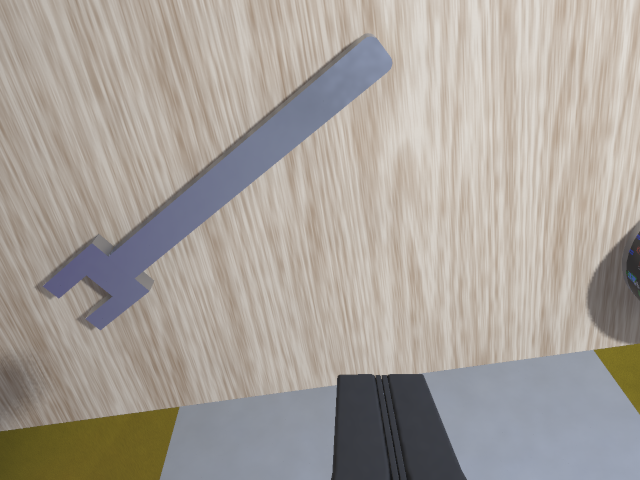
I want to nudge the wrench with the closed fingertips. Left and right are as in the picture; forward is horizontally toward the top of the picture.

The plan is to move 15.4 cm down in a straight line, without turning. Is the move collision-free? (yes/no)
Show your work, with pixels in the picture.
Path of the gripper's tip: [377, 408] to [338, 158]
Height above the table: 18.1 cm to 2.7 cm
Nothing is in the way.
Answer: yes
